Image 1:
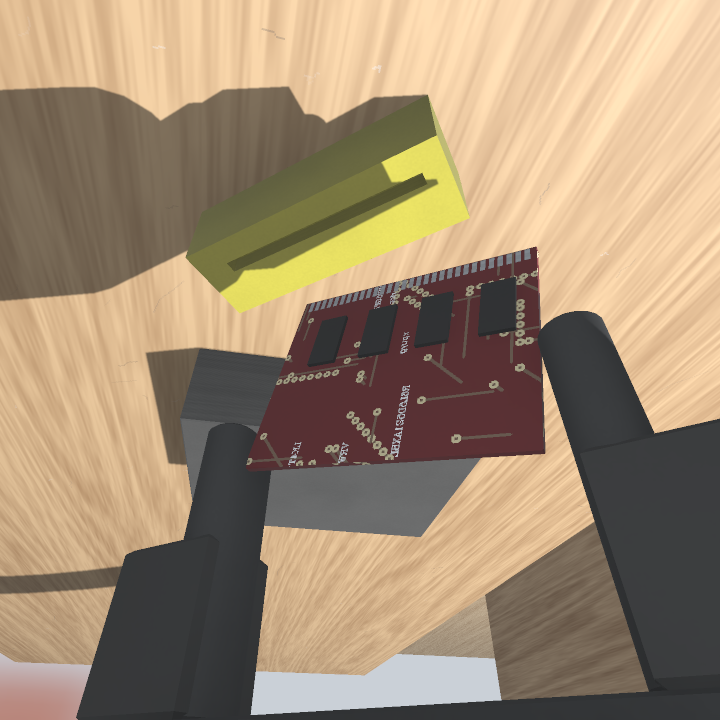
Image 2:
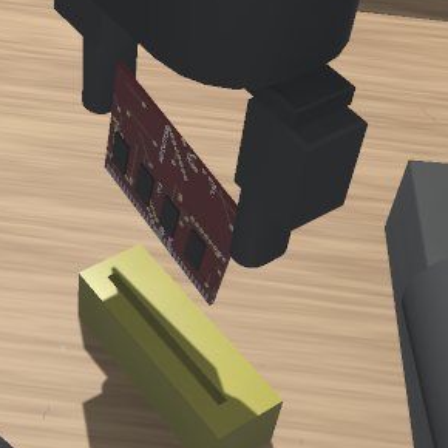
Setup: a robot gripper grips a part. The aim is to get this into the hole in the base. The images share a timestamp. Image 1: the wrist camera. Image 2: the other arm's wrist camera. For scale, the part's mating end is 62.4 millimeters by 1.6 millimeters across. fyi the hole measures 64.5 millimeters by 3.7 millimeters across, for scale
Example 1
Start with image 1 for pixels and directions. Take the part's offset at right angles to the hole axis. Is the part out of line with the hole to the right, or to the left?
right
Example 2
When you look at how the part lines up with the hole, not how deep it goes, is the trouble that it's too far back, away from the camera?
No
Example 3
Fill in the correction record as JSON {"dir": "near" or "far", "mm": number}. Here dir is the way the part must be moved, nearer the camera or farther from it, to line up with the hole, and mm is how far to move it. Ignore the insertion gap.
{"dir": "far", "mm": 1}
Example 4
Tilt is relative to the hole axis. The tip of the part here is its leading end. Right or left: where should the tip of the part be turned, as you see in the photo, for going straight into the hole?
left
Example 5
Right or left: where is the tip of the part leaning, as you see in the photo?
right
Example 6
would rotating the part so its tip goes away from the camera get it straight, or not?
yes
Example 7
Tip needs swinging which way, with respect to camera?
Away from the camera.
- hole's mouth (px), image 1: [320, 226]
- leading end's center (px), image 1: [409, 280]
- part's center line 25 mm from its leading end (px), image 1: [393, 355]
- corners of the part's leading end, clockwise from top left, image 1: [310, 302], [531, 247], [533, 252], [313, 306]
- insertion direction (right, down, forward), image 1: [0.00, -0.76, 0.65]
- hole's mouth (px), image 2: [164, 335]
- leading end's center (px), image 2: [157, 233]
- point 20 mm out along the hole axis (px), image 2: [169, 297]
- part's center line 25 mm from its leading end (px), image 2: [167, 190]
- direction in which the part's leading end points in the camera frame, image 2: [-0.12, 0.46, 0.88]
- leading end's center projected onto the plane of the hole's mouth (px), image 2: [152, 282]
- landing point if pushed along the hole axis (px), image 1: [403, 223]
